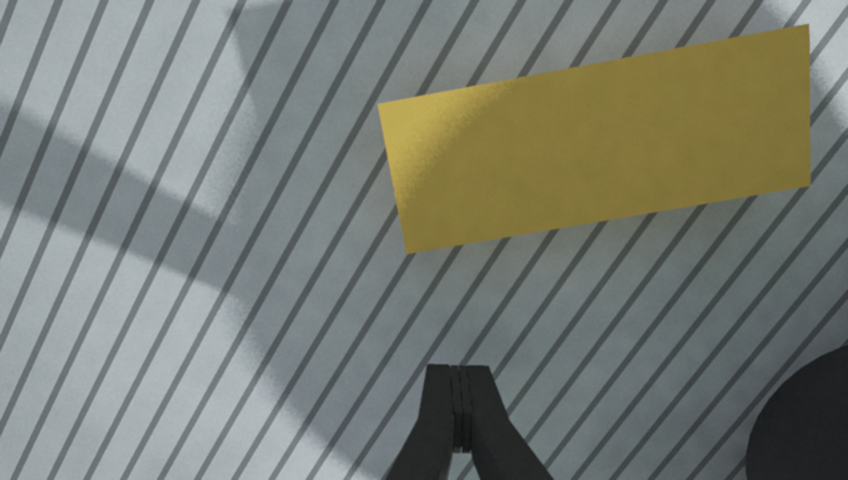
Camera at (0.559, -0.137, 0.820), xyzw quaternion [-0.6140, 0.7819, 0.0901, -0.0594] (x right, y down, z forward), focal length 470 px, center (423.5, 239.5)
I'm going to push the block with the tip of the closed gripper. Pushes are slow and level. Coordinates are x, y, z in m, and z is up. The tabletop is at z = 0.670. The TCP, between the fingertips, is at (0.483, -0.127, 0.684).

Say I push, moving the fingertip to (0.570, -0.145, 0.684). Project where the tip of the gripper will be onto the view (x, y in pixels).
(453, 91)

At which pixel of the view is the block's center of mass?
(583, 144)

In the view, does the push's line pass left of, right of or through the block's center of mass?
Left of it

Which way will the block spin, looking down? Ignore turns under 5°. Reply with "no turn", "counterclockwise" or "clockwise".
clockwise
